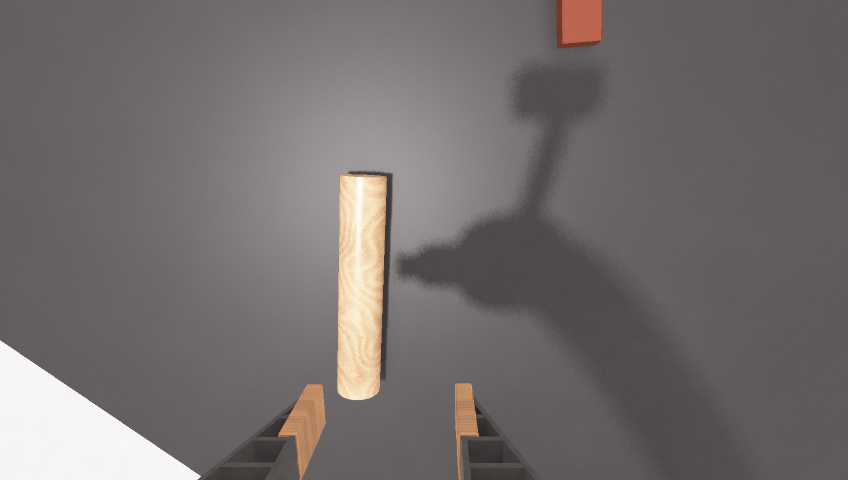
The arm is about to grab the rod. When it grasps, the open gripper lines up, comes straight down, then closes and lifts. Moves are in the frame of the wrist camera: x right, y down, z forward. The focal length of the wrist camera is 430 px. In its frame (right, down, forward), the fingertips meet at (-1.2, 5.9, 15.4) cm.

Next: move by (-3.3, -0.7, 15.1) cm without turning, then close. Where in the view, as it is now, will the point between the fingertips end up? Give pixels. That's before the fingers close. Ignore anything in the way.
(360, 313)

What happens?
It slips out of the fingers as they lift.

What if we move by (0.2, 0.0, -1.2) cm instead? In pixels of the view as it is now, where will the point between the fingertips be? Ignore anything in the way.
(391, 417)

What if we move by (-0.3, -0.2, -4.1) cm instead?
(364, 455)

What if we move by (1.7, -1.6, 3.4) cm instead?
(435, 338)

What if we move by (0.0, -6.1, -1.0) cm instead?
(386, 232)
